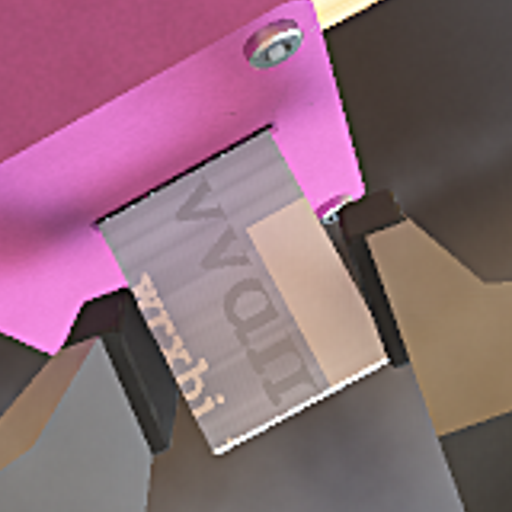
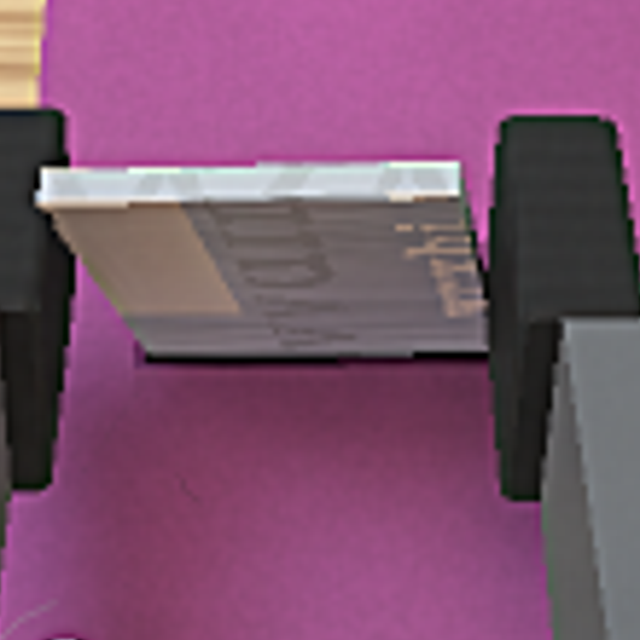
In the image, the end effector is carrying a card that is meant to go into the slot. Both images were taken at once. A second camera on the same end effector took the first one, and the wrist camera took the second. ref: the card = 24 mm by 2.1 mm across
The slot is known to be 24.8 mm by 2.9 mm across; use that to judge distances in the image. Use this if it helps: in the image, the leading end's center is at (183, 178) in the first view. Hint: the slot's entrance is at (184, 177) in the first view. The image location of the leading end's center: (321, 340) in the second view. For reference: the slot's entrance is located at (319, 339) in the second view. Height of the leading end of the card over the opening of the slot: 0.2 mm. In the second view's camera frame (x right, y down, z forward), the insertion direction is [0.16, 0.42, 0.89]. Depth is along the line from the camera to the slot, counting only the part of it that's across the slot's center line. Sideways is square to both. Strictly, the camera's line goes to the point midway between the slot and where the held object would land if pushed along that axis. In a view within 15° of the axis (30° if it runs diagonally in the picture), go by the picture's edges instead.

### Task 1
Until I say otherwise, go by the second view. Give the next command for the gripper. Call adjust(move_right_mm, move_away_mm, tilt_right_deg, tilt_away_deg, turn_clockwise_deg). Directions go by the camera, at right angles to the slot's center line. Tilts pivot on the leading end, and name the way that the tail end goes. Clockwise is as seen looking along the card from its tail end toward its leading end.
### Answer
adjust(-0.1, 0.2, 0, 0, 0)
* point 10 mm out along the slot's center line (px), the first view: (221, 245)
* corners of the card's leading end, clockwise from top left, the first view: (96, 223), (267, 128), (270, 133), (101, 228)
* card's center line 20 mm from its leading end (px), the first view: (258, 318)
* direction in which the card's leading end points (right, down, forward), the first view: [-0.46, -0.86, 0.23]
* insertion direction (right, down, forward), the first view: [-0.46, -0.86, 0.23]
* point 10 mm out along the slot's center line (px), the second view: (298, 296)
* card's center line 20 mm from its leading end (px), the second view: (278, 248)
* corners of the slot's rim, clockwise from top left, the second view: (144, 321), (500, 316), (500, 358), (142, 361)
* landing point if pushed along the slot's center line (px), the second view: (322, 340)
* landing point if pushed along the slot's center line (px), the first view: (183, 177)
